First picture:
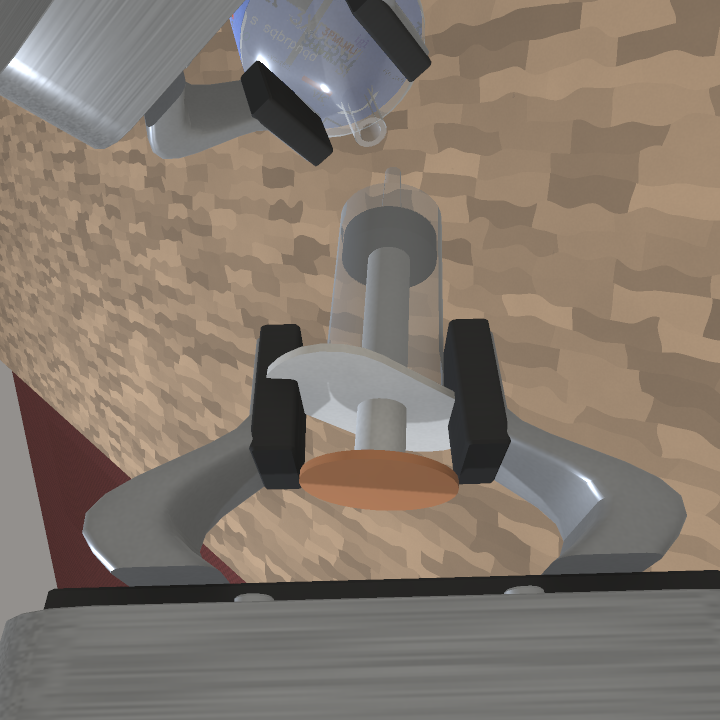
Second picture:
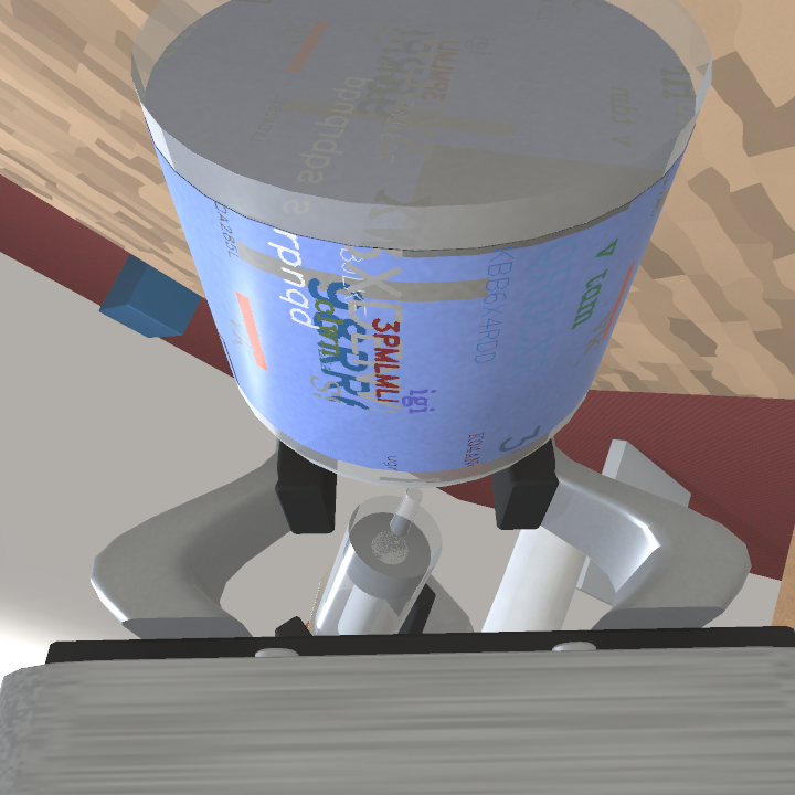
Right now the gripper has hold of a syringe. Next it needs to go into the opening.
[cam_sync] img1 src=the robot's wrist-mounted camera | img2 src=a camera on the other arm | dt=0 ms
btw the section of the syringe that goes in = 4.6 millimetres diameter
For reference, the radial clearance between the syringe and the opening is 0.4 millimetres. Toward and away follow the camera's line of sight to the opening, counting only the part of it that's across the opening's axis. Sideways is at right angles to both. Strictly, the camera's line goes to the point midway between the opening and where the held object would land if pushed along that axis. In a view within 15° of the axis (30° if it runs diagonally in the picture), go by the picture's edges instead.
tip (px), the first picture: (393, 172)
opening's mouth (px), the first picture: (370, 132)
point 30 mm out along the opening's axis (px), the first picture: (405, 212)
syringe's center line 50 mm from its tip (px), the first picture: (384, 348)
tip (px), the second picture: (414, 493)
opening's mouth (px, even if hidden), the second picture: (409, 452)
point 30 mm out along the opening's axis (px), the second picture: (408, 518)
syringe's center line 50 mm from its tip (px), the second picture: (364, 605)
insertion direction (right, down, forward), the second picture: [0.00, -0.59, -0.81]
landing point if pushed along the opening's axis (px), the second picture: (416, 453)
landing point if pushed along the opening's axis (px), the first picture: (374, 129)

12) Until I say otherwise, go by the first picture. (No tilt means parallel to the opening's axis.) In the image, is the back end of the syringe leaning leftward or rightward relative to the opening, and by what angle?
Leftward, 18°

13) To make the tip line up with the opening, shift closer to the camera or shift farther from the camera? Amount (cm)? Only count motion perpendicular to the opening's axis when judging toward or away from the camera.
0.0 cm

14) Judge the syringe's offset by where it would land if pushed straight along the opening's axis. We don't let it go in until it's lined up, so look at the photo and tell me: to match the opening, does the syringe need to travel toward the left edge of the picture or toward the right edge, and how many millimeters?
Toward the left edge, 1 mm

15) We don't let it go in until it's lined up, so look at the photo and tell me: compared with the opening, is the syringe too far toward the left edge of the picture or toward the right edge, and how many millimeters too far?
Toward the right edge, 1 mm

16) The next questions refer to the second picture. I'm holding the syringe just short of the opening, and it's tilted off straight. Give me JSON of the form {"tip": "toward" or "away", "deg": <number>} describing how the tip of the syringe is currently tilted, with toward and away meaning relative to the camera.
{"tip": "away", "deg": 11}

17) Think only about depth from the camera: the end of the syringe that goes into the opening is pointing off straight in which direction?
Away from the camera
